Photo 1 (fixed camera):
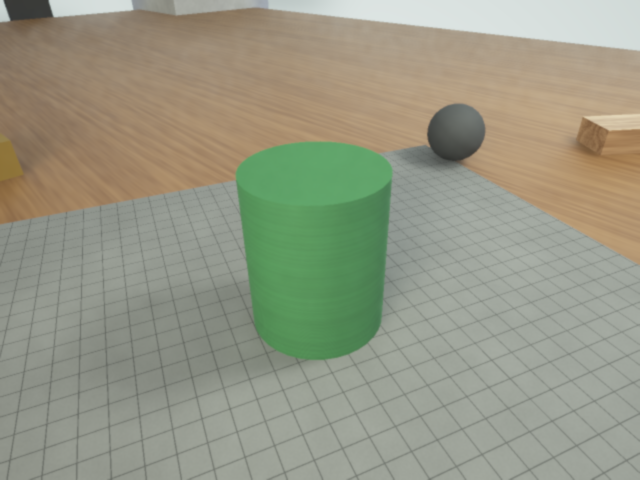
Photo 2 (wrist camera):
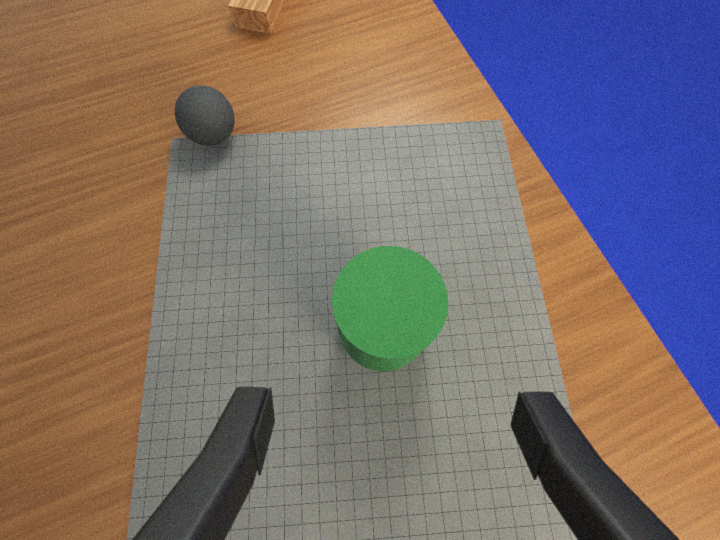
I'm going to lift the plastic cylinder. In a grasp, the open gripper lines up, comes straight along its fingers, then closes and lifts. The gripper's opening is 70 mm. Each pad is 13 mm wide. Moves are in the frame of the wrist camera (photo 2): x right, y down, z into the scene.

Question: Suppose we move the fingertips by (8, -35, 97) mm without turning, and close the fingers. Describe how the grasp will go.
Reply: It's held firmly, and lifts cleanly.
